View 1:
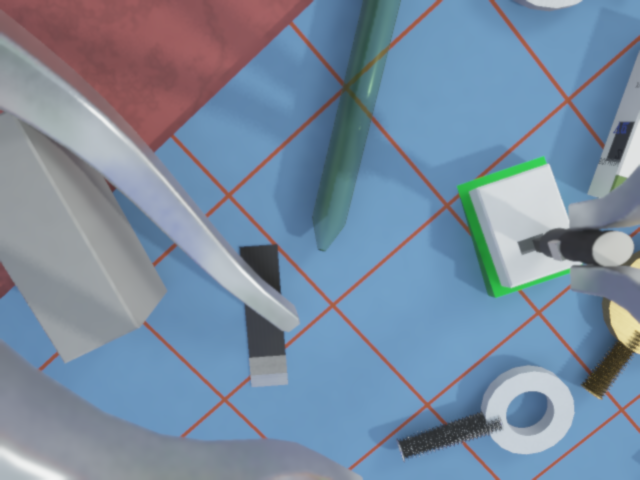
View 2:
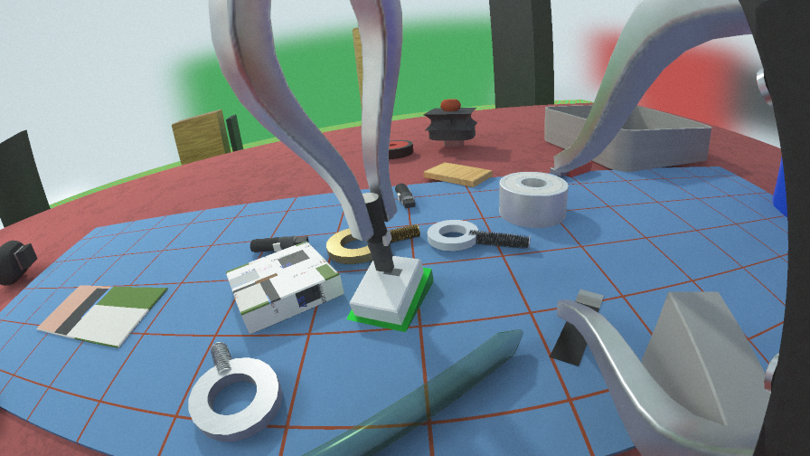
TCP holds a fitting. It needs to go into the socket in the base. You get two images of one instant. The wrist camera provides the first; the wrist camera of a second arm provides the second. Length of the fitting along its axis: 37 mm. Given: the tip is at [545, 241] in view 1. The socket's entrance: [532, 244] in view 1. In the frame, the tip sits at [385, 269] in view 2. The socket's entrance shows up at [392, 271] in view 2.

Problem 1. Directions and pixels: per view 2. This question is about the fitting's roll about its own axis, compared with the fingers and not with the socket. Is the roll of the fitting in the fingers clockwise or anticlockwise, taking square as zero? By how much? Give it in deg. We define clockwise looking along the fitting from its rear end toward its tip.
Anticlockwise, 19°
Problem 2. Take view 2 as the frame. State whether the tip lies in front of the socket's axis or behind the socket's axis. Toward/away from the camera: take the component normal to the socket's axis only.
Behind
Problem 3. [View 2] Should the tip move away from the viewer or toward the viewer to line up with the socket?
Toward
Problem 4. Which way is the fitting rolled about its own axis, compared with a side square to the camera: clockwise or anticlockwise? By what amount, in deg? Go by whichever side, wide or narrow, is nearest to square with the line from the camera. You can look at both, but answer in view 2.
Clockwise, 32°
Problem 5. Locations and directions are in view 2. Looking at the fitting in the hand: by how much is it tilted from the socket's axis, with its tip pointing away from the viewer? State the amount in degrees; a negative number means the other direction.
-3
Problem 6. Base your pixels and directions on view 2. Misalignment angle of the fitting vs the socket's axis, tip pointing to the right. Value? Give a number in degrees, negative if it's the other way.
-2
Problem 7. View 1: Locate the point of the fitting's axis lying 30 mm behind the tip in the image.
[597, 247]
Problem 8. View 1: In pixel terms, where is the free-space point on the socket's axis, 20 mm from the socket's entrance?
[560, 243]
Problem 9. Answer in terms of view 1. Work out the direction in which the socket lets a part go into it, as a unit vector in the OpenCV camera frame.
[0.03, 0.02, 1.00]
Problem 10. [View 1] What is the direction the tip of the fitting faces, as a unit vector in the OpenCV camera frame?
[0.01, -0.04, 1.00]
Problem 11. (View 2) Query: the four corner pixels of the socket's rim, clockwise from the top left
[386, 267], [402, 269], [399, 276], [383, 273]
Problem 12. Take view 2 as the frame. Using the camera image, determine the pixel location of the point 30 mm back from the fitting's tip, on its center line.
[370, 212]
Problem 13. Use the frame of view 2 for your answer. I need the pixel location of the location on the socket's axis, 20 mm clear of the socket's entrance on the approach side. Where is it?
[382, 237]
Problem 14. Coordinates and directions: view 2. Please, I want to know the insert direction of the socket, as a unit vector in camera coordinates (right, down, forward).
[0.18, 0.75, 0.63]
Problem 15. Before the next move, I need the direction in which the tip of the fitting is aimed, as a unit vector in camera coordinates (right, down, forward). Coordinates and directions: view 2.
[0.15, 0.79, 0.59]
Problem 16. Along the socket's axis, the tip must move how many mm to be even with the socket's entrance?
0 mm
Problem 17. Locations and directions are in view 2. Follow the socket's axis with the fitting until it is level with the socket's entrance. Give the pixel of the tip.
[385, 269]
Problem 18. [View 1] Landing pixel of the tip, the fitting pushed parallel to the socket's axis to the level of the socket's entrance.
[545, 241]
